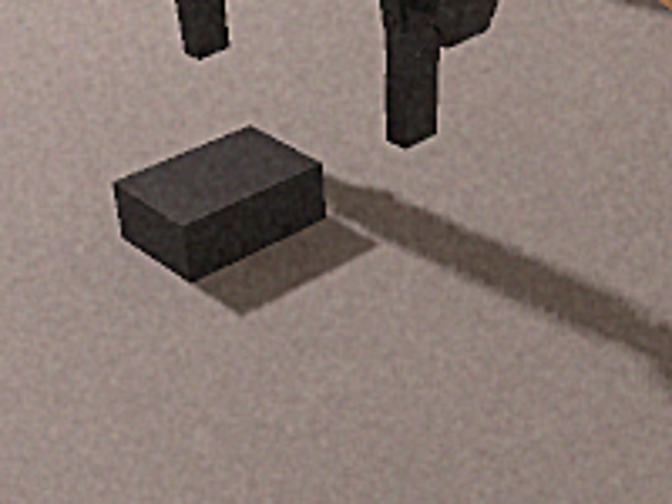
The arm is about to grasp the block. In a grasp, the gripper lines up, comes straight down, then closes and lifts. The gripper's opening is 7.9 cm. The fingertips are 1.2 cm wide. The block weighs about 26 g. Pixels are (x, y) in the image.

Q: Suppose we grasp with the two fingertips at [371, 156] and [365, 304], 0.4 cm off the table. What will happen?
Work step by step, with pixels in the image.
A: Way in: clear.
Between the pads: nothing. They close 0.7 cm to the side of it.
Answer: The fingers miss it, and close on air.
